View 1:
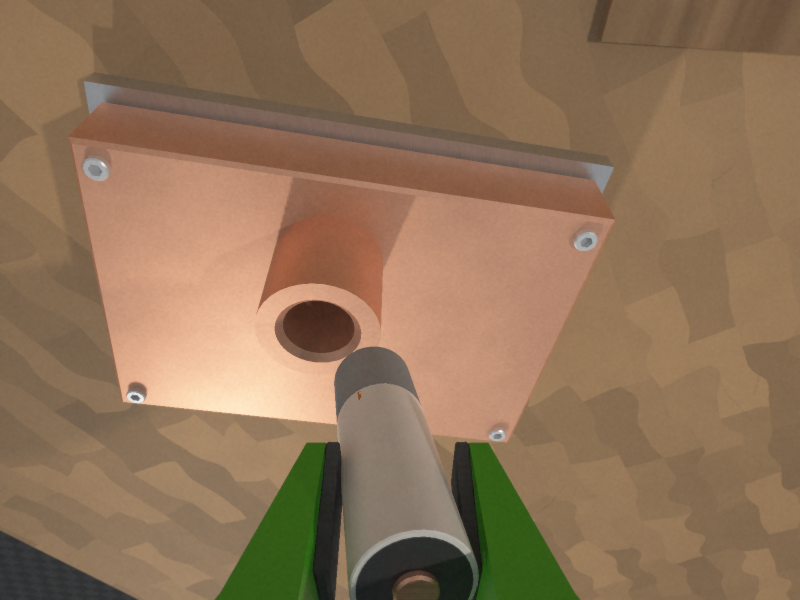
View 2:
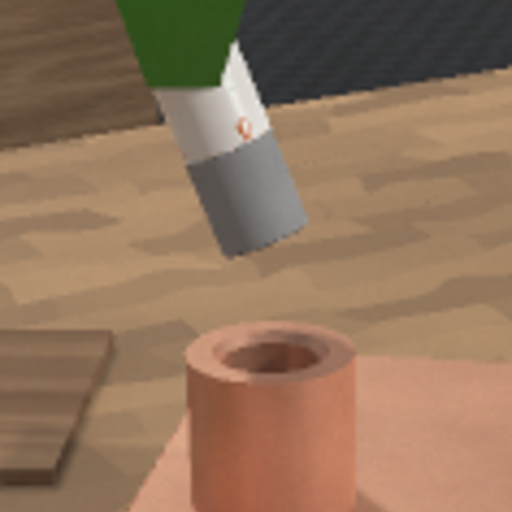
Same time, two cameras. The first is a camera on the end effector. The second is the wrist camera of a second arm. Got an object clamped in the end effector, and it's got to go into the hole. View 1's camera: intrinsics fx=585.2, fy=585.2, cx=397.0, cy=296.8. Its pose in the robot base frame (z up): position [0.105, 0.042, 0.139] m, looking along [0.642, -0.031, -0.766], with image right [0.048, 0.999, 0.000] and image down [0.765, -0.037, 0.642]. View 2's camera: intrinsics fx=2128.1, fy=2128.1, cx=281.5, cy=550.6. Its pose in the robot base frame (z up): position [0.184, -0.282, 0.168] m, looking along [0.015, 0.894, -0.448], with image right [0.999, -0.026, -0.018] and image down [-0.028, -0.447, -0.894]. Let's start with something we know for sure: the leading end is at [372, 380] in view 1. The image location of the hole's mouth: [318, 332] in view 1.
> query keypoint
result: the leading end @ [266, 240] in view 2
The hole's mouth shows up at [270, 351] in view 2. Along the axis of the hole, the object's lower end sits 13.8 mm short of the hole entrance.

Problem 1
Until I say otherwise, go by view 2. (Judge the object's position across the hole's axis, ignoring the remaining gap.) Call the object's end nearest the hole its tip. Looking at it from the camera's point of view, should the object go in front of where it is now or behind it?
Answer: front
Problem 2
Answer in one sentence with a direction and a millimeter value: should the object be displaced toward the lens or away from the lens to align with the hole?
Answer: It should be displaced 11.7 mm toward the lens.
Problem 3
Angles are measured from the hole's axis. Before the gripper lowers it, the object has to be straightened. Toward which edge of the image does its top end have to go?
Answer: Right
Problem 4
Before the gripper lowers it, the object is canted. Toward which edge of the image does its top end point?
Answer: Left
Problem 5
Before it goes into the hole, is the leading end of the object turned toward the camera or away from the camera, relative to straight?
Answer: toward
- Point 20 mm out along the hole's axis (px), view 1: [306, 408]
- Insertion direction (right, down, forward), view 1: [0.00, -0.64, 0.77]
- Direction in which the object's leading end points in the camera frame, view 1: [-0.13, -0.31, 0.94]
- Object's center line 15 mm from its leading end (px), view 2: [228, 149]
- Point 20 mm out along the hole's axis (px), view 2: [267, 224]
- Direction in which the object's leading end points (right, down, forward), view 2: [0.38, 0.88, 0.28]
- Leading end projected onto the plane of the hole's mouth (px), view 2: [268, 324]
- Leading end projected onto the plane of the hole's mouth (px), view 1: [374, 330]
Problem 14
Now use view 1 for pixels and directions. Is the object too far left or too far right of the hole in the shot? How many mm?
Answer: Right, 11.5 mm
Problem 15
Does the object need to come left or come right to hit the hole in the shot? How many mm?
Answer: Left, 11.5 mm
